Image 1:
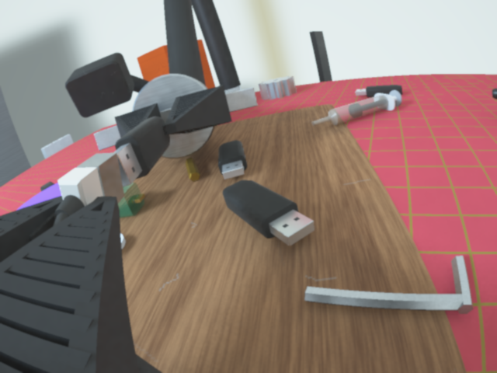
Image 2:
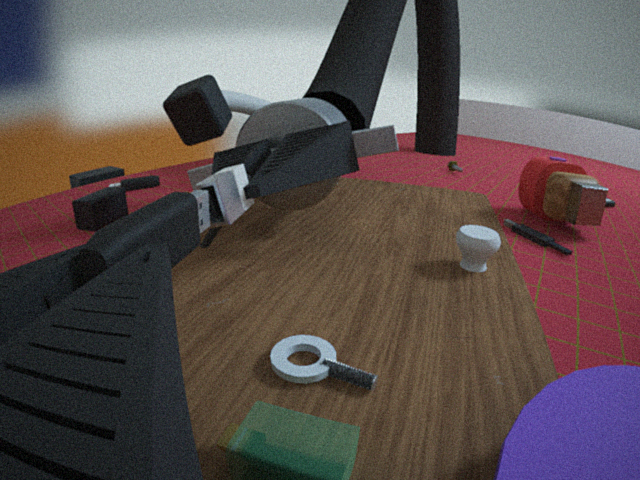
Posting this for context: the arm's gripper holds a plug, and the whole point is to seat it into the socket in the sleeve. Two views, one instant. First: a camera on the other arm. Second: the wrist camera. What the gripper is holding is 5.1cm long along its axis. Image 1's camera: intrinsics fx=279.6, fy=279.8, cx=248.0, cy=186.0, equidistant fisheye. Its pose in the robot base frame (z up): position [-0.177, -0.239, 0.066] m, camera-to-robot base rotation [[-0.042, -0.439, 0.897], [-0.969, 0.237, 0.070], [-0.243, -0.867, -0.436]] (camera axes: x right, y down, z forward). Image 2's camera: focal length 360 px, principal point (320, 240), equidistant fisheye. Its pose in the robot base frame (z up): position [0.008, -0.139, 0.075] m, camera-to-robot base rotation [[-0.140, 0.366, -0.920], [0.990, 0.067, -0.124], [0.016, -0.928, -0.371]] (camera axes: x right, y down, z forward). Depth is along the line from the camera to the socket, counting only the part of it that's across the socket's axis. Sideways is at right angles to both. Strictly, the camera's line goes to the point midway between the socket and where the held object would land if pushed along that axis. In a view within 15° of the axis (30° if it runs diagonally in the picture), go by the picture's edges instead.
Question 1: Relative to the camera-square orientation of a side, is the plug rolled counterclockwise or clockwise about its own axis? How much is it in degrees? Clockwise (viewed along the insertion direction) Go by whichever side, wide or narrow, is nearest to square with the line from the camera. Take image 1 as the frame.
Counterclockwise, 23°

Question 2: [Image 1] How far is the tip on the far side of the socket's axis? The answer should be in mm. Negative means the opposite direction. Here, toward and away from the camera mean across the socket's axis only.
-1.9

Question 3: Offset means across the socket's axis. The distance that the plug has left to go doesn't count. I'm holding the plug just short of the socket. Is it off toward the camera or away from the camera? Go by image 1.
It's off toward the camera.

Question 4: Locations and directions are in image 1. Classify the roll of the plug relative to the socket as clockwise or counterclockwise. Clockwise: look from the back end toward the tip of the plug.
Clockwise

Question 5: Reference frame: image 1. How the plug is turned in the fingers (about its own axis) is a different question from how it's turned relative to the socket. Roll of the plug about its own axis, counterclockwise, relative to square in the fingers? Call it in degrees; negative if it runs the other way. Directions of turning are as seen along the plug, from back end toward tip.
-4

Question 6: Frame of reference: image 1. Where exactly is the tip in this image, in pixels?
(119, 171)

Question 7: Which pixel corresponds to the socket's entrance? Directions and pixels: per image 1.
(110, 174)

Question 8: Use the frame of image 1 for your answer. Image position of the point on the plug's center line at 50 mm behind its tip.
(158, 131)

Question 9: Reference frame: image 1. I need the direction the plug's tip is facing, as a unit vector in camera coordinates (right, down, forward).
[0.01, 0.45, -0.89]

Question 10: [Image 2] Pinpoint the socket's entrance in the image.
(212, 204)

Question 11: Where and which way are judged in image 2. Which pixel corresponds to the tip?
(203, 208)

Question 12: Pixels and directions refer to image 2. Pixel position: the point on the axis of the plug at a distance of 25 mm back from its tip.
(161, 235)

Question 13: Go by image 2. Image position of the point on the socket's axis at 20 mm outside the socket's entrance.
(181, 227)

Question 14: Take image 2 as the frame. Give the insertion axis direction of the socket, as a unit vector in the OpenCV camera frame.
[0.18, -0.40, 0.90]

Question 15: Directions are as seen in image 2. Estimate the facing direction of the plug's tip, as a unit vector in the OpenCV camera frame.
[0.17, -0.36, 0.92]

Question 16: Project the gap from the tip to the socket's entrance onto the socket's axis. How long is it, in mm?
2.6 mm

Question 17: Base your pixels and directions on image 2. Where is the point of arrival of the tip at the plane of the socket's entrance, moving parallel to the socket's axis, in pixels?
(206, 205)

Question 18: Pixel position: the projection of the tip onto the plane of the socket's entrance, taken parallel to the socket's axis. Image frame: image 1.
(116, 174)
